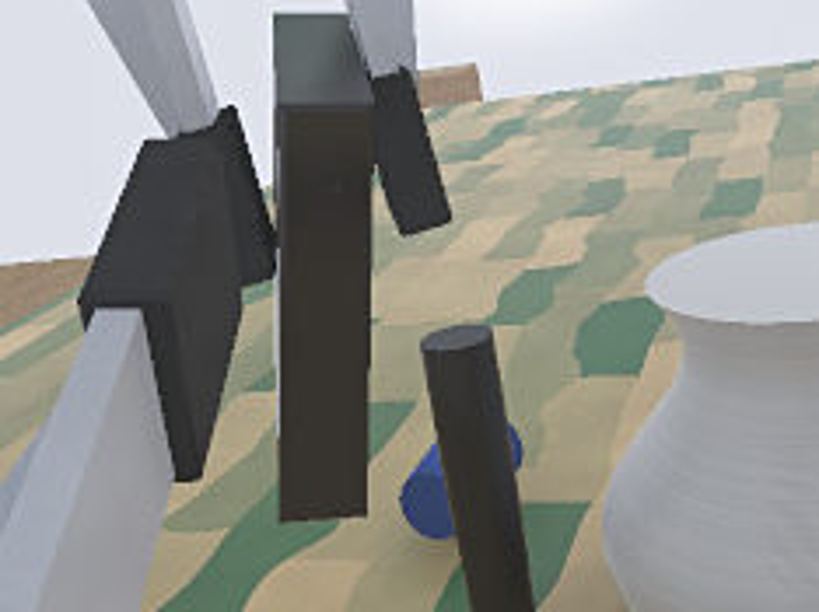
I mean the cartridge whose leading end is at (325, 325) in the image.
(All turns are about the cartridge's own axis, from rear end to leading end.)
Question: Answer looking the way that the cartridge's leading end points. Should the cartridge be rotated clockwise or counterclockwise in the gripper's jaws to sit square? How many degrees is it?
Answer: 15.9 deg clockwise

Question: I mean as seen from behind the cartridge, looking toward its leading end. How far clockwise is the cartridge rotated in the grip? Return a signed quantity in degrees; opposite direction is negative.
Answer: -15.9

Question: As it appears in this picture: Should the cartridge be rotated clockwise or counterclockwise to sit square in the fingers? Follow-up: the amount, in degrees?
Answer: 15.9 deg counterclockwise

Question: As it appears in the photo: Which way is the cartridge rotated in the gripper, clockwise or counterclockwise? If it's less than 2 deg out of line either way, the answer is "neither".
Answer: clockwise
